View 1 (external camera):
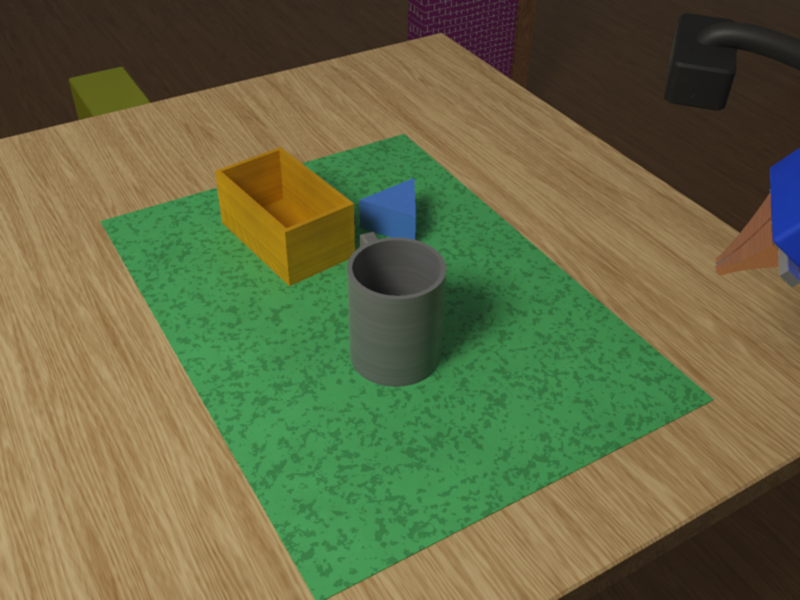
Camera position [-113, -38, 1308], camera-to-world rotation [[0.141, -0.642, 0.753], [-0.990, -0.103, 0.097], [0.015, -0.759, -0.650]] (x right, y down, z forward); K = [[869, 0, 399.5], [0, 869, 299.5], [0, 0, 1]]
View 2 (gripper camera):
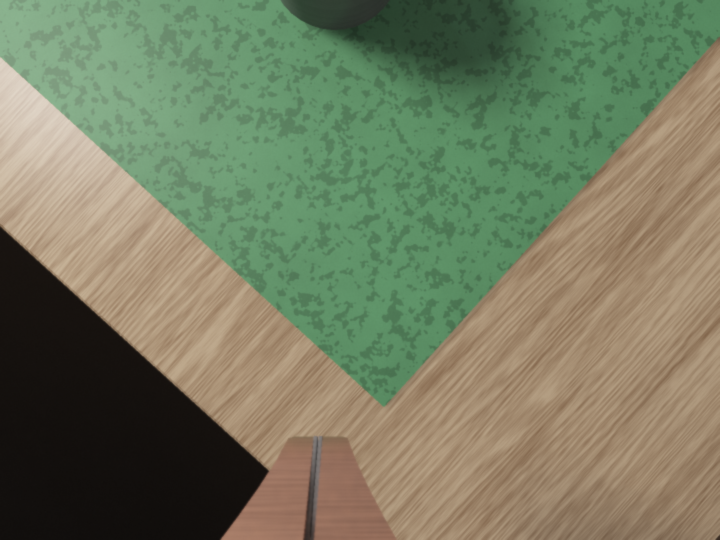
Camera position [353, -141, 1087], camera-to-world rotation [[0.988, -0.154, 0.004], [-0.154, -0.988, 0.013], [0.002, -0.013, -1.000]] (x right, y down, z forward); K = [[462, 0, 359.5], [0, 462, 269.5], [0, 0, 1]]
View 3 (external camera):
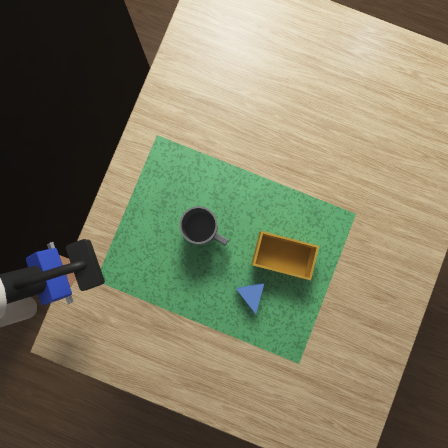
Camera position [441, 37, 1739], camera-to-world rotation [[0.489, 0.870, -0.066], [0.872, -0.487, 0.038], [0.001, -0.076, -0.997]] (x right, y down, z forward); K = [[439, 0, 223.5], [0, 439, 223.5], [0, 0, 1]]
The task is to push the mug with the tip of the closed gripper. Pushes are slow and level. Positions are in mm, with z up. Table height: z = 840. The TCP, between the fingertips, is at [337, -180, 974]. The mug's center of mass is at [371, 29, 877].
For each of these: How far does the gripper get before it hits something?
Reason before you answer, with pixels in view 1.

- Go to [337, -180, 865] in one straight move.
Path of the gripper's tip: [717, 267] to [678, 388]
Height above the table: 134 mm to 25 mm
Nothing is in the way.
Answer: All the way
